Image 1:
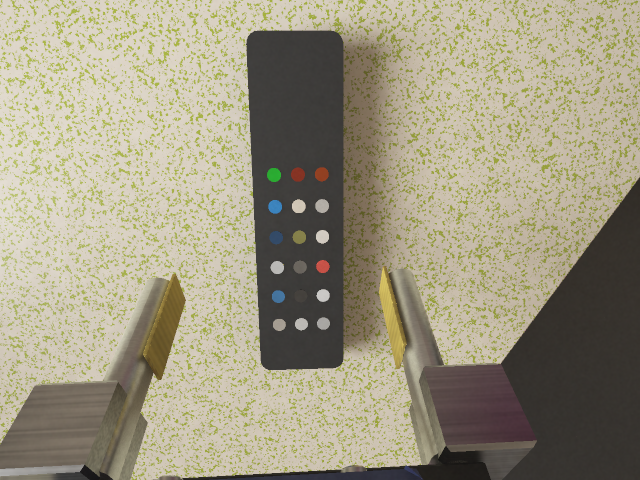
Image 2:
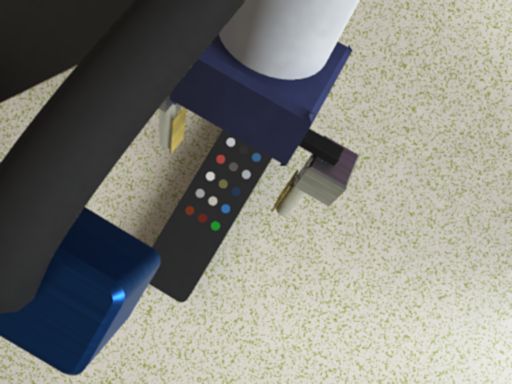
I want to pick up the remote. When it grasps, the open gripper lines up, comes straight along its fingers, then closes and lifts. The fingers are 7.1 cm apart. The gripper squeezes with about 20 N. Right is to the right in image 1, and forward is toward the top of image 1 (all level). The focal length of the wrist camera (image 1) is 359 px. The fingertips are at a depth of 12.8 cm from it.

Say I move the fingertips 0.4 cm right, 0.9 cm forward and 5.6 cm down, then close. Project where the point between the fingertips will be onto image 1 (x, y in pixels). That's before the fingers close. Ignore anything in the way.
(297, 233)

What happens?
The fingers miss it, and close on air.
